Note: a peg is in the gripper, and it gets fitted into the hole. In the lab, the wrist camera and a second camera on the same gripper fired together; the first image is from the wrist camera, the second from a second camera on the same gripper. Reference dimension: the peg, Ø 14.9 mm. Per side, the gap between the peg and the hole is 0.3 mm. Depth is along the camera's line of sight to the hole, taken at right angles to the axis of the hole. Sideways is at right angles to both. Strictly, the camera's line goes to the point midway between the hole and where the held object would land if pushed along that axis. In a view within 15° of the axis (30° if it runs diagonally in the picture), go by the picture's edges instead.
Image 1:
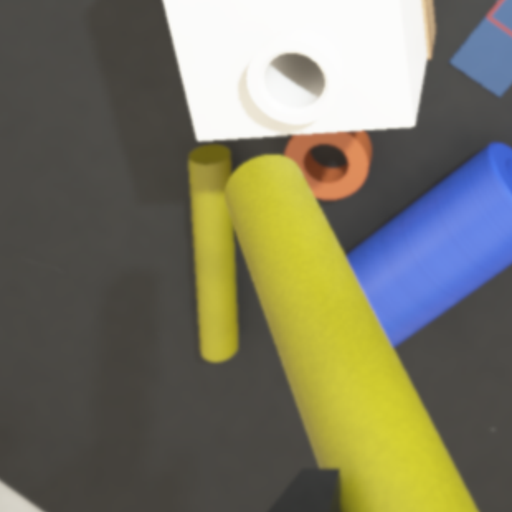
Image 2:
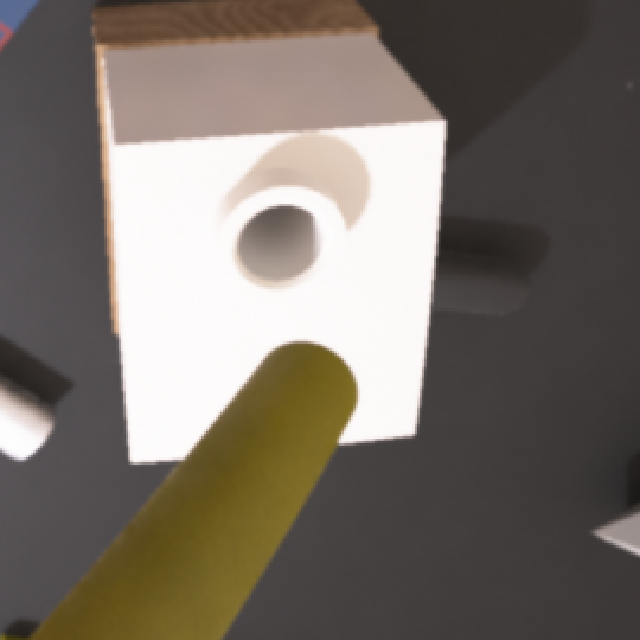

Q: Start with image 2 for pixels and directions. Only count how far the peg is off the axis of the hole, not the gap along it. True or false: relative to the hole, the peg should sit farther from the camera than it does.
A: True
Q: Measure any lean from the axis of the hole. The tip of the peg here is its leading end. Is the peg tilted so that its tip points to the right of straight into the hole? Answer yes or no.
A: yes
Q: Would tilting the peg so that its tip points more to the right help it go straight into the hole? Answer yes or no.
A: no
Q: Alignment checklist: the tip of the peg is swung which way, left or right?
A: right
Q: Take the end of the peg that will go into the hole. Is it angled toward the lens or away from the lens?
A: Away from the lens
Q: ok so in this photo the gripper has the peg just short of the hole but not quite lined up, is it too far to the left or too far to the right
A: too far to the left
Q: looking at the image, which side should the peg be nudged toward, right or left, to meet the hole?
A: right
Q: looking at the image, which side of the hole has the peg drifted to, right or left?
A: left
